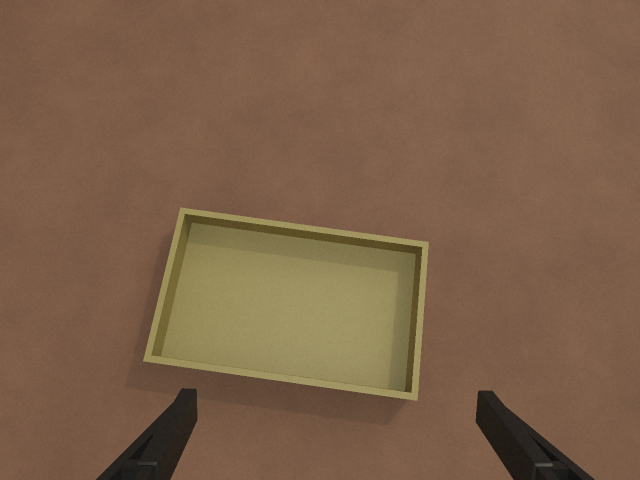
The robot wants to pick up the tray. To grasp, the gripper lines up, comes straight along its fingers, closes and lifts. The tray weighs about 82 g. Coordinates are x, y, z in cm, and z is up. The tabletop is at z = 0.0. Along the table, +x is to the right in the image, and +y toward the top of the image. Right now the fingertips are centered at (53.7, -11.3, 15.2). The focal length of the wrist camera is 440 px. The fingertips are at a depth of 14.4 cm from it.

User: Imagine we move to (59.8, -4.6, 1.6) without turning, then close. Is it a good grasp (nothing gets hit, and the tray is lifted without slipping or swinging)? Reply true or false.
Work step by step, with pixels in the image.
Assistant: Open fingertips: (346, 281) and (481, 283)
Their height above the table: 1.6 cm
Way in: clear.
The fingers overlap it by 0.8 cm from their tips.
Width at the pads: 0.5 cm
Once gripped, the pads press on it head-on.
Weight: about 82 g
Center of mass: (293, 302)
The pads can hold that.
Answer: true
